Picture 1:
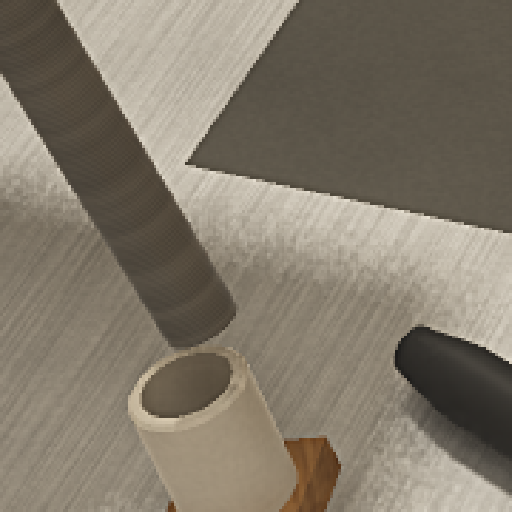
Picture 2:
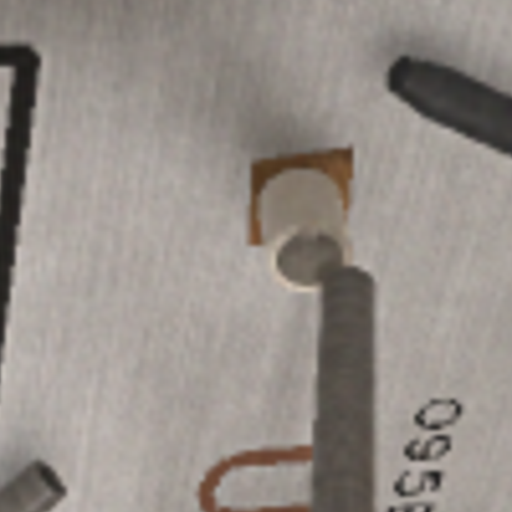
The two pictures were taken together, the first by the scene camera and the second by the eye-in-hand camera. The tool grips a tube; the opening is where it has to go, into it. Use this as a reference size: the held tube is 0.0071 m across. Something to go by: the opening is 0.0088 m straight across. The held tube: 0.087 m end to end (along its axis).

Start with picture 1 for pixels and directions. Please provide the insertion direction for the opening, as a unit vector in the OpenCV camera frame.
[0.29, 0.69, 0.66]

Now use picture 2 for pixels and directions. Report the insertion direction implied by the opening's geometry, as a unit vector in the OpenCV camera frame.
[0.00, -0.55, 0.83]

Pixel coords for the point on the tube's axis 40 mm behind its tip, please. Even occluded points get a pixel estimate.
(342, 491)

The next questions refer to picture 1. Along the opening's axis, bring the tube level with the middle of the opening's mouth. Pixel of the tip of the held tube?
(229, 380)

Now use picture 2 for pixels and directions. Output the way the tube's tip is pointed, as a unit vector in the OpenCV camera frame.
[0.14, -0.51, 0.85]

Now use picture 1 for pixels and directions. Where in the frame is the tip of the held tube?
(201, 322)

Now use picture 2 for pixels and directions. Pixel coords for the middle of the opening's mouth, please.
(309, 259)

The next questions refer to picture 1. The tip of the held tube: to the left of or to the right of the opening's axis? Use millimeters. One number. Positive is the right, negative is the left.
4

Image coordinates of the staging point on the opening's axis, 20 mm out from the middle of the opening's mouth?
(102, 211)

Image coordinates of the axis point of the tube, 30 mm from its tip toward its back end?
(32, 43)

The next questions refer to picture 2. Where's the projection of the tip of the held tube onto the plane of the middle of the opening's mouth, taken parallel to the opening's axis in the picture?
(342, 258)

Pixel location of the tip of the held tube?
(348, 289)

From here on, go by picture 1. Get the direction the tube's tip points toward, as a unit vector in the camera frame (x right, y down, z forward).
[0.41, 0.71, 0.57]

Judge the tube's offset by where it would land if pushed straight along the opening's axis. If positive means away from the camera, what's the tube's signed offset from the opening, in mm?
-2 mm

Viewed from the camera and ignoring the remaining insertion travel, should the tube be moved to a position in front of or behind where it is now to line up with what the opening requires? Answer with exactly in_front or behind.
behind

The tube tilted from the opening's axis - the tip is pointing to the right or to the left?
Right

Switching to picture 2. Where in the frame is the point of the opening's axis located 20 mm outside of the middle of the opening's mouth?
(327, 354)

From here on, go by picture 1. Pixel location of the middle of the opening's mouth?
(186, 385)

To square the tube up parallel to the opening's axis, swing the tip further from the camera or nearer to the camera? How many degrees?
Further, 7°

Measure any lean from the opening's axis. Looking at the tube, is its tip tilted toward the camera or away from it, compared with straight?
toward

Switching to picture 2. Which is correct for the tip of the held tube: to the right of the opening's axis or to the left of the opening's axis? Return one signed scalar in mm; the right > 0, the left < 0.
4

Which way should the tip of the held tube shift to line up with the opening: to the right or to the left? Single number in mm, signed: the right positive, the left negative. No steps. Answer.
-4
